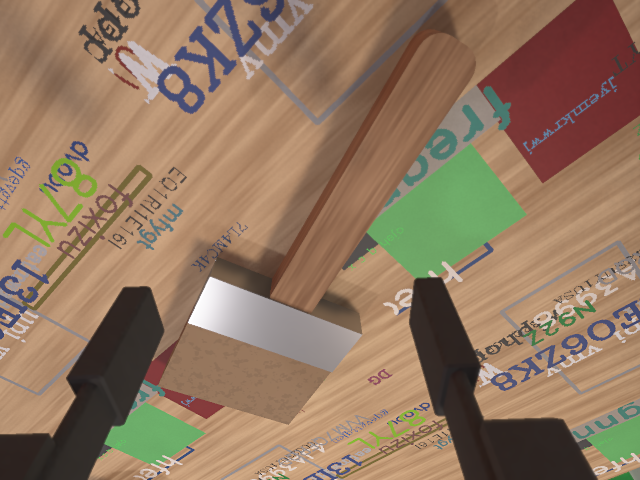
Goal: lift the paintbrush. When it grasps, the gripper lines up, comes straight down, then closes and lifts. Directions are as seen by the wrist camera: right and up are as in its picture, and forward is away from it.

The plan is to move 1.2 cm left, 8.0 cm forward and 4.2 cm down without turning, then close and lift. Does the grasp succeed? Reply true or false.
false
